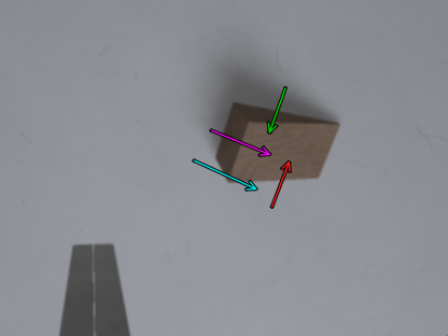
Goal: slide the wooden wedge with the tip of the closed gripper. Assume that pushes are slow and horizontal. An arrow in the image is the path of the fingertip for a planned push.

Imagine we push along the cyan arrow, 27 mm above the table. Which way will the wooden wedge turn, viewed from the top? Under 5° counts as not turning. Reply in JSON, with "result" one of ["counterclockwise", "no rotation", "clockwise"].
{"result": "counterclockwise"}
